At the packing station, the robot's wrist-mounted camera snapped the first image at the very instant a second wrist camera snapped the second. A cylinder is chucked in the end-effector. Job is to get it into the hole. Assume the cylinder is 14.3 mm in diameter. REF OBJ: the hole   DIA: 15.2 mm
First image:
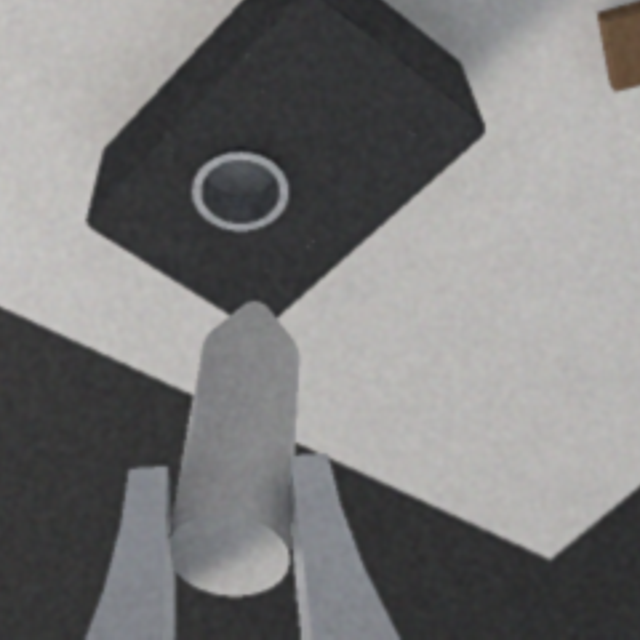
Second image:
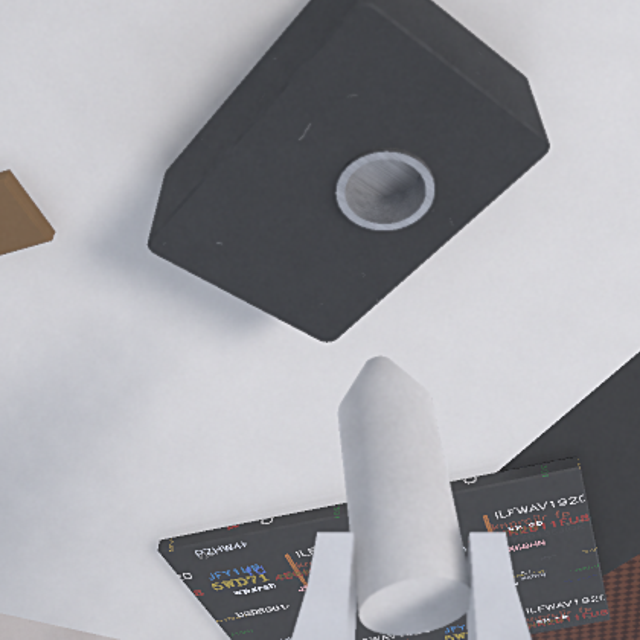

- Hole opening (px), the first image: x=240, y=192
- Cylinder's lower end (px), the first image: x=255, y=313
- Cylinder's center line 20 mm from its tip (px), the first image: x=243, y=420
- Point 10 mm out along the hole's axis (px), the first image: x=239, y=226
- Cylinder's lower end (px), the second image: x=378, y=365
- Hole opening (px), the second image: x=385, y=192
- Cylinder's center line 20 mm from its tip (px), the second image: x=395, y=474
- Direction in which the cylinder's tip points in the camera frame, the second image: [-0.15, -0.64, 0.75]
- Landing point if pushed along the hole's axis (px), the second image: x=370, y=217
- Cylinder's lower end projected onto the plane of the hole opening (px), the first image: x=255, y=167
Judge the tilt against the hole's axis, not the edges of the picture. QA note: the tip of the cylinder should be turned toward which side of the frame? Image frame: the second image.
Right
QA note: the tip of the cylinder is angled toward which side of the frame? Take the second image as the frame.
Left
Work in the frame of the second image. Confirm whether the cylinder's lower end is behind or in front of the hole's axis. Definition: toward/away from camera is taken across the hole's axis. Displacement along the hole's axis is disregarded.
Behind
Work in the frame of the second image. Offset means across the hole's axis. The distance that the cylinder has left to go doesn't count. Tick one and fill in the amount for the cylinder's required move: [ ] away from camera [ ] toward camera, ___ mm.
Toward camera, 5.6 mm
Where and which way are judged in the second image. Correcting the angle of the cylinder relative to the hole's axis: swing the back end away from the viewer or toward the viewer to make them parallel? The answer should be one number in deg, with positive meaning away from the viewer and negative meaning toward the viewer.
-1
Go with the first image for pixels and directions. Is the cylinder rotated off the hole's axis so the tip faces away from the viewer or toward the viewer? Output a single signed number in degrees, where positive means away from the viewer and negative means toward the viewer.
1
